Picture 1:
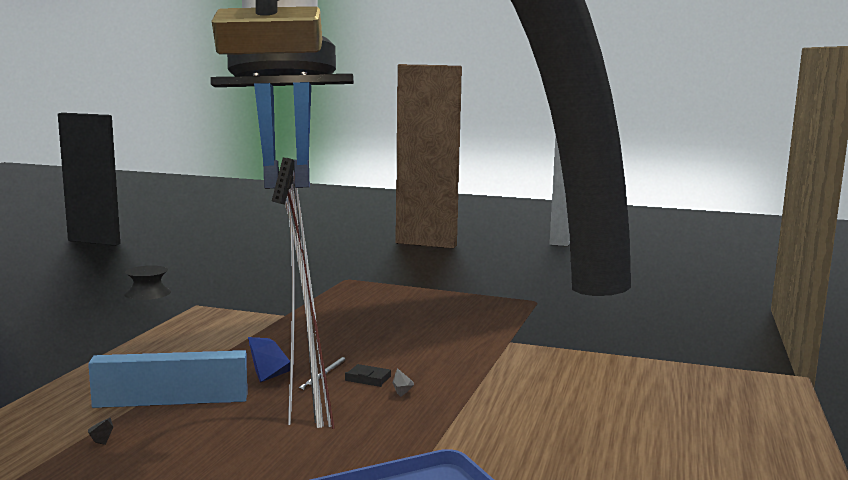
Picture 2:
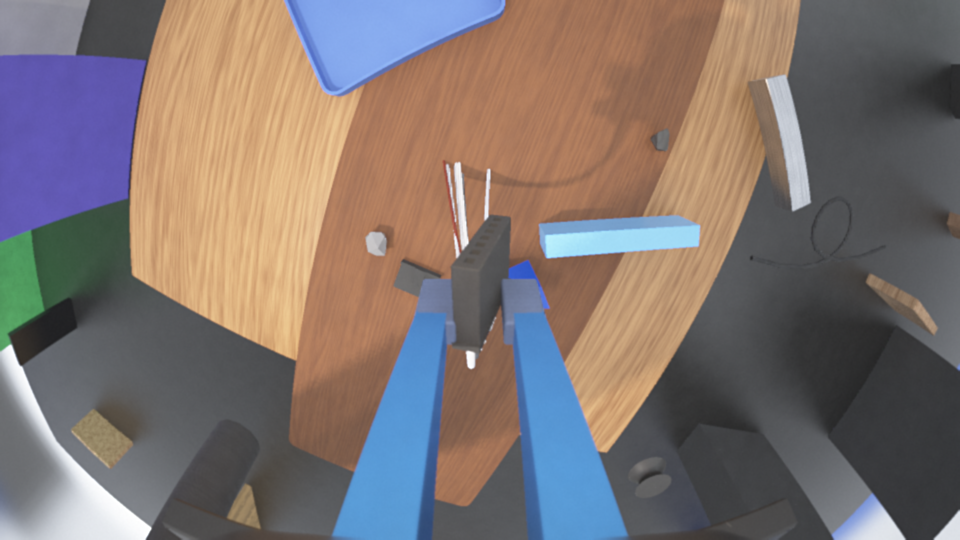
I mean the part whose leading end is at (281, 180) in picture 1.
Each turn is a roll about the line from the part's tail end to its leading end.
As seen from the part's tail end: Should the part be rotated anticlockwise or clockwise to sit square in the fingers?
clockwise
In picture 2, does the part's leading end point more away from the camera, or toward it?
toward
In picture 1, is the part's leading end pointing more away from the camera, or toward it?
toward
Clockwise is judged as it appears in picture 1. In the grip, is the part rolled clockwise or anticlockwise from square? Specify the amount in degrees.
clockwise, 17°
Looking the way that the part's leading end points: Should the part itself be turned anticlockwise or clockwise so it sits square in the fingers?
clockwise
